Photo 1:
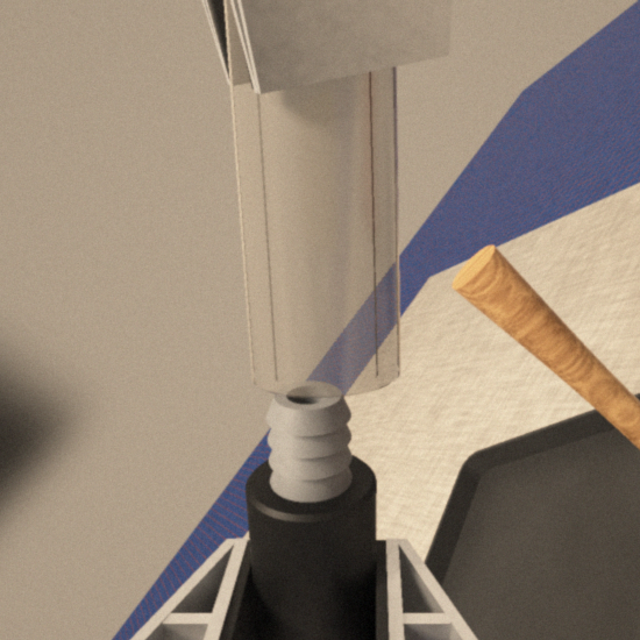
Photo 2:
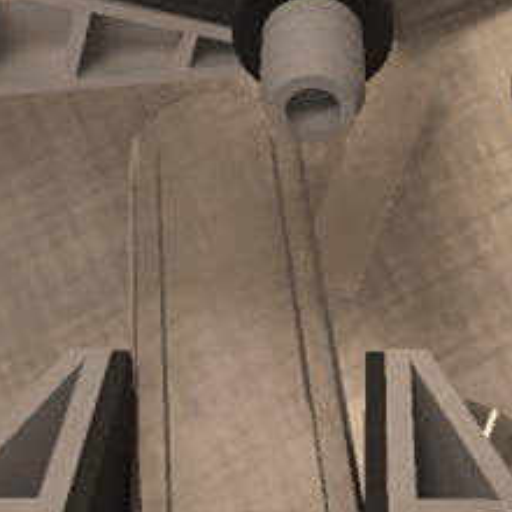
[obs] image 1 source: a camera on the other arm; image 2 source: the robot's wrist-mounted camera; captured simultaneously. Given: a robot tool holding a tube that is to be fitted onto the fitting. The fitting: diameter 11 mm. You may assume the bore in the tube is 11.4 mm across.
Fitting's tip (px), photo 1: (308, 394)
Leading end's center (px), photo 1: (327, 375)
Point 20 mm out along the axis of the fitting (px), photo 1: (301, 239)
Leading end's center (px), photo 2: (216, 157)
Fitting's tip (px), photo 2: (312, 109)
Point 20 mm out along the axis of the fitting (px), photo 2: (312, 252)
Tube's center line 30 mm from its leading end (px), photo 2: (239, 413)
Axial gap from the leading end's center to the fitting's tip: 6.6 mm
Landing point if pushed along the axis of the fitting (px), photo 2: (220, 114)
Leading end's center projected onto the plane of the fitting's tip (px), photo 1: (328, 427)
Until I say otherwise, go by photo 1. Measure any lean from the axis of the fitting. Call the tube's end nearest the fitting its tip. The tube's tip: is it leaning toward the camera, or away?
toward
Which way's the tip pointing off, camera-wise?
Toward the camera.
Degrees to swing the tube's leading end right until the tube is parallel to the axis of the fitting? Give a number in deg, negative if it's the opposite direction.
-1
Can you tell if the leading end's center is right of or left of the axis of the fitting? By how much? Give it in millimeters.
Right, 2.3 mm
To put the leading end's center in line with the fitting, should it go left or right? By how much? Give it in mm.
Left, 2.3 mm
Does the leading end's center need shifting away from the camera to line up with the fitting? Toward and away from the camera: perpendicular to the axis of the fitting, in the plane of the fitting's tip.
Yes
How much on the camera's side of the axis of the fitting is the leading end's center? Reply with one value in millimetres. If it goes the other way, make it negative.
8.9
